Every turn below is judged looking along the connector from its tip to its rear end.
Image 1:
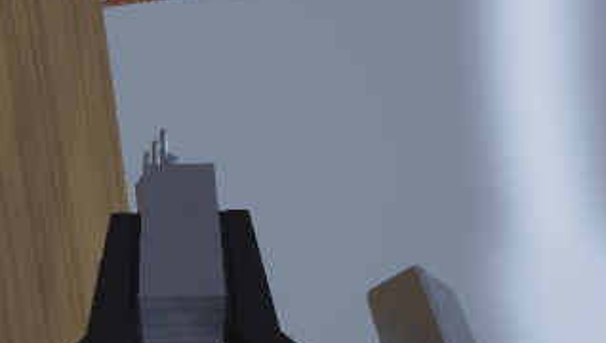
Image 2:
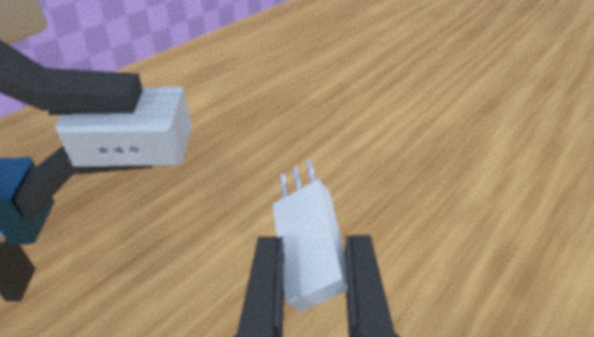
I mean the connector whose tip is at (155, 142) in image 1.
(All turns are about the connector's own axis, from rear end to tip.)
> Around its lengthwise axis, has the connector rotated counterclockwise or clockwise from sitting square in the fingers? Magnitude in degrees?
clockwise, 29°

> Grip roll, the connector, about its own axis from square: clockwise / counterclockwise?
clockwise
